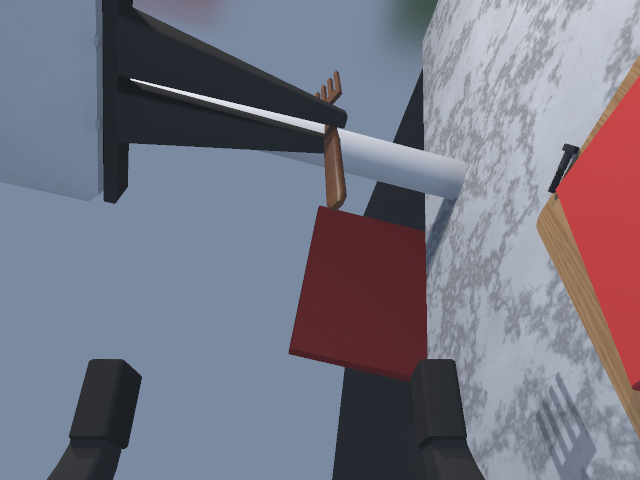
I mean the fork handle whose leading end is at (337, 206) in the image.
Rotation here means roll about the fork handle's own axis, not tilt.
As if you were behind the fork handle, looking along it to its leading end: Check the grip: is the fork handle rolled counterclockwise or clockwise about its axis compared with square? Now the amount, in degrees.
Counterclockwise, 26°
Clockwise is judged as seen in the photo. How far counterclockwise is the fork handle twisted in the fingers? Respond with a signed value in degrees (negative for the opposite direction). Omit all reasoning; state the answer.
-26
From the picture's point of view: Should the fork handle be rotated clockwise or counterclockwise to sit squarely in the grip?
Counterclockwise
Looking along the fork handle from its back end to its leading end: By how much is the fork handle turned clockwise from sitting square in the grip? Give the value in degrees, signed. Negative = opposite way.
-26
